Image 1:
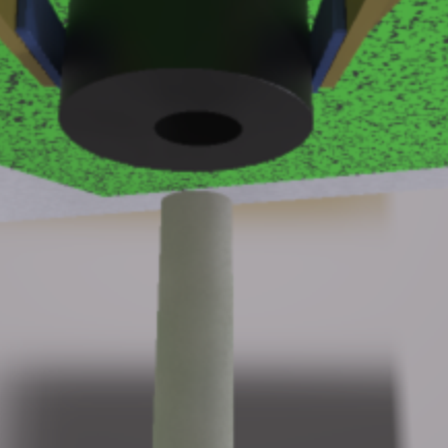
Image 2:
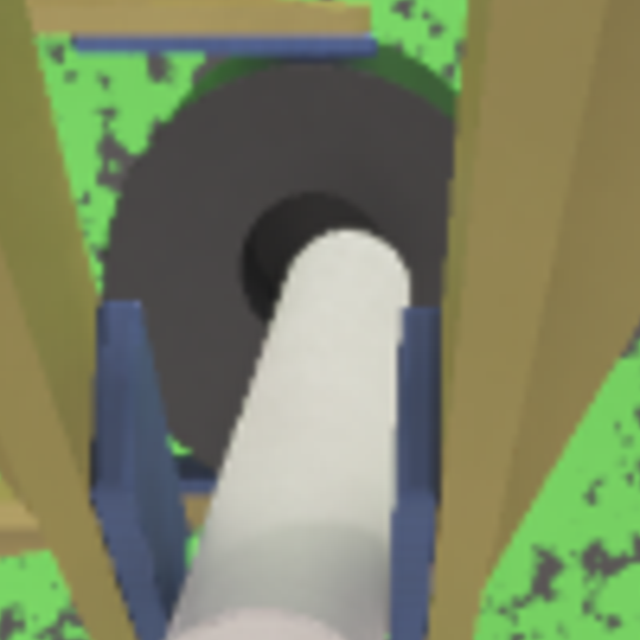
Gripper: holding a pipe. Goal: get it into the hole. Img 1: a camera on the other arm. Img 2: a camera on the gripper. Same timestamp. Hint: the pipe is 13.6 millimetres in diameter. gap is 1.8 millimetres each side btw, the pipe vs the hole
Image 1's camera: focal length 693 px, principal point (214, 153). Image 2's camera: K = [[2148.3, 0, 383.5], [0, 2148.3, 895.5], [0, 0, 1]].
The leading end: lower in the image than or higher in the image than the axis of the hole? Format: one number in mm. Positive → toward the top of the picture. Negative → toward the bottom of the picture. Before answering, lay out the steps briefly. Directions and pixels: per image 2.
Leading end at (348, 295), hole at (314, 270)
Gap along the axis ≈ 13.3 mm
Pushed straight in, it lands at (350, 272)
Its miss has a component of 2.7 px toward the bottom of the picture
Scale that way ≈ 8.94 px/mm
Offset = 2.7 / 8.94 = 0.3 mm
Final answer: -0.3
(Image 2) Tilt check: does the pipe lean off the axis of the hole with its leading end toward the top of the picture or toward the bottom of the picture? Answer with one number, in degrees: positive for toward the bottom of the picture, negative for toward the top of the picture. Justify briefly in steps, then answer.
Leading end at (348, 295)
50 mm back along its center line: (326, 407)
If it were straight, that would be at (338, 407)
The difference has a component of 0.2 px toward the top of the picture
At about 11.29 px/mm, that's 0.2 / 11.29 = 0.0 mm
Its rear end leans asin(0.0 / 50) = 0° that way
Final answer: 0
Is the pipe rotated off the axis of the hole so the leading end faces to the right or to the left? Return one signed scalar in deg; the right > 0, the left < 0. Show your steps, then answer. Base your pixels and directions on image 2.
Leading end at (348, 295)
50 mm back along its center line: (326, 407)
If it were straight, that would be at (338, 407)
The difference has a component of 11.7 px to the left
At about 11.33 px/mm, that's 11.7 / 11.33 = 1.0 mm
Its rear end leans asin(1.0 / 50) = 1° that way, so its leading end points to the right
Final answer: 1
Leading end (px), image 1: (196, 202)
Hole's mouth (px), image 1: (198, 129)
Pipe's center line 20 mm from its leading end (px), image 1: (195, 308)
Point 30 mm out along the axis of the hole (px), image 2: (304, 324)
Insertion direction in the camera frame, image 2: [0.00, -0.45, 0.89]
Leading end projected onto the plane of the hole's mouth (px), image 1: (197, 137)
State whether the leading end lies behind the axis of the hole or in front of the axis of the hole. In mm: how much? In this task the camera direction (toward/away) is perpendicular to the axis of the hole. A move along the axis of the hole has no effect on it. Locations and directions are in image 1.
4.1 mm behind
